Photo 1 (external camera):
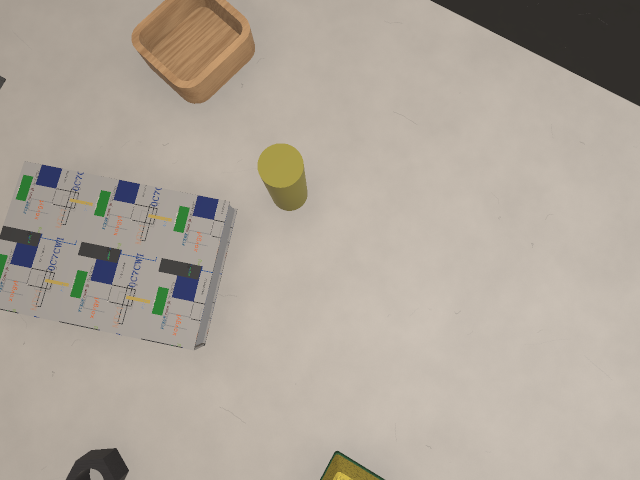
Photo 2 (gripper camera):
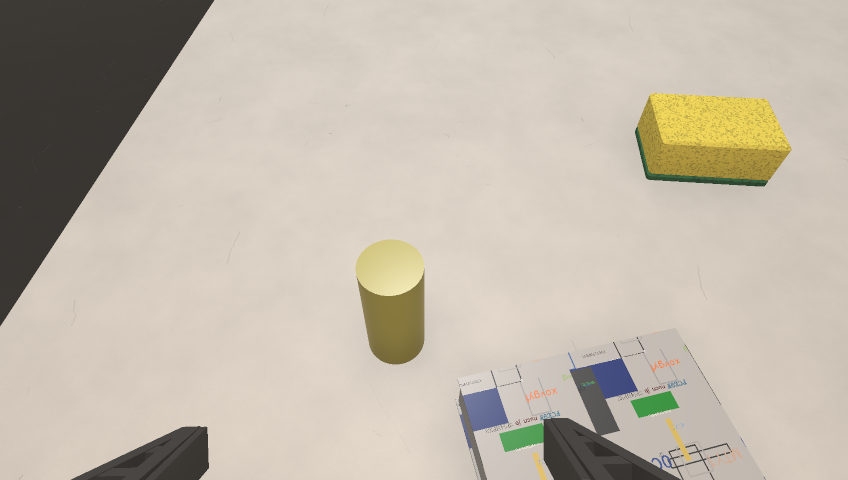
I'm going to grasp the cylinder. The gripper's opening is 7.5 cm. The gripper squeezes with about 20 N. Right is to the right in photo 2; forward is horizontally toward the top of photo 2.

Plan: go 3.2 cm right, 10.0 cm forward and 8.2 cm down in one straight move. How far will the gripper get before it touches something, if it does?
All the way
